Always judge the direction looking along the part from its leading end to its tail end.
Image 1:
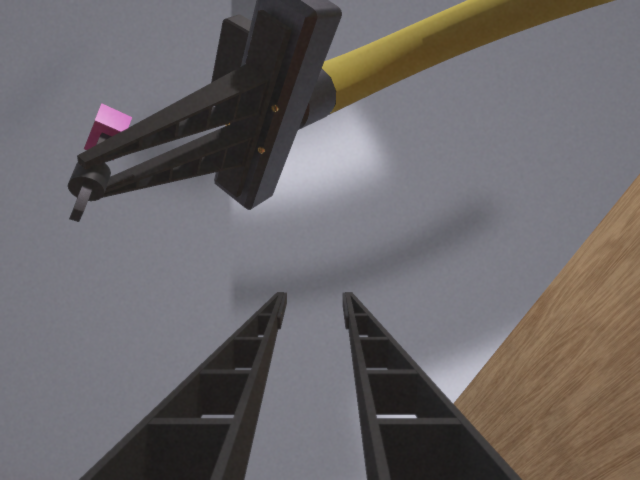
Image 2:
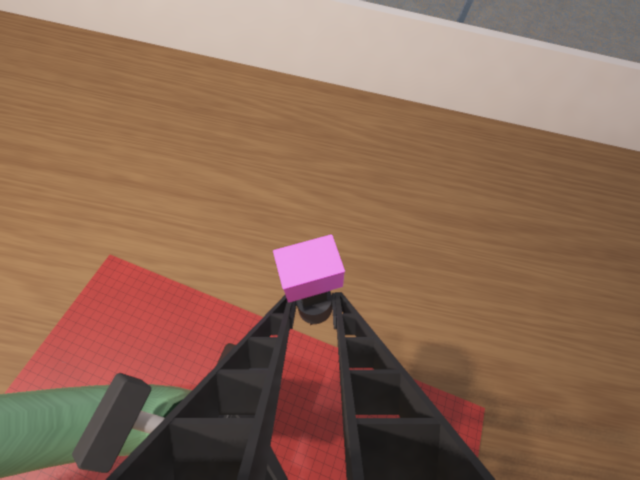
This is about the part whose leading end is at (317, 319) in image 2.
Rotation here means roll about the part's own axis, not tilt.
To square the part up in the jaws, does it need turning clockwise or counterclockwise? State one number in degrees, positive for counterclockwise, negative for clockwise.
+16
